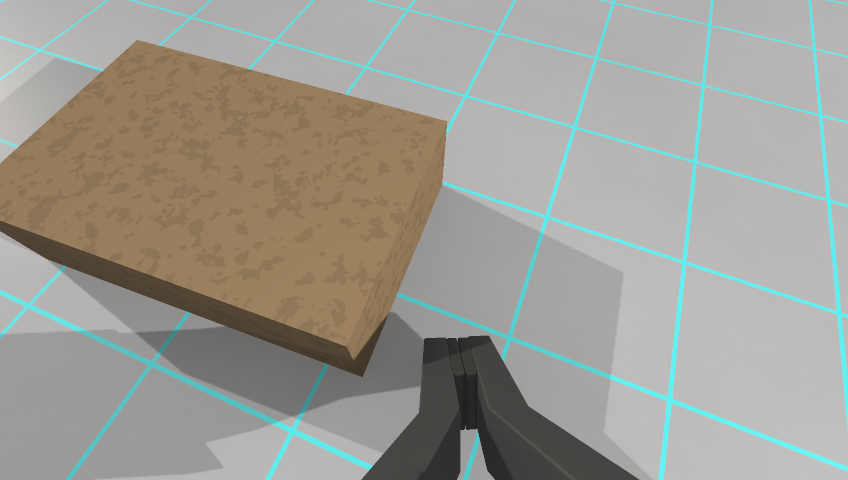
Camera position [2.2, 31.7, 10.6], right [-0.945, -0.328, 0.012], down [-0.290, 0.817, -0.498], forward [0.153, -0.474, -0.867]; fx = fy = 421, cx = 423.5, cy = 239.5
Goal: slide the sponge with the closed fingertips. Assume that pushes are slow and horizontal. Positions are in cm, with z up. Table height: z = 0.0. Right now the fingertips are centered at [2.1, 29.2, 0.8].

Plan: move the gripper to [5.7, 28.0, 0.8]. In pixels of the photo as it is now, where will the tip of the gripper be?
[338, 272]

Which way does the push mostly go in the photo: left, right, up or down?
left

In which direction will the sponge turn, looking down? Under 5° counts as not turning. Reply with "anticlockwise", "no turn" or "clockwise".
no turn
